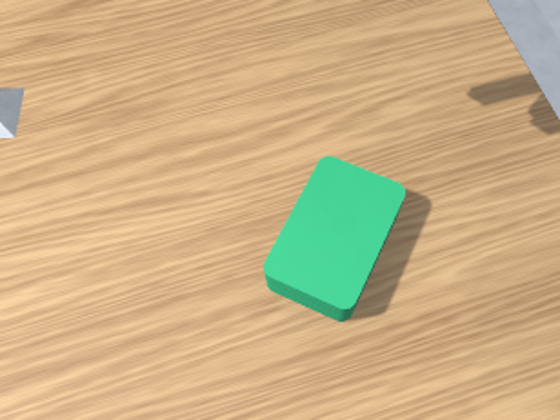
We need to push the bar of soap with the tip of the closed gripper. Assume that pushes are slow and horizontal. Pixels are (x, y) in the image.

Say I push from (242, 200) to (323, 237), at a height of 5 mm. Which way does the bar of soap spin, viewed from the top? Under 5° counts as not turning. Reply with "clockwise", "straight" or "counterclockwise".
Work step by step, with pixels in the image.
In the image, it goes mostly right.
The center of mass is at (335, 237). Projected to the push's height, it's at (334, 242).
The push's line passes through the center of mass.
Pushing right, through the center of mass, slides it with almost no turn.
Answer: straight
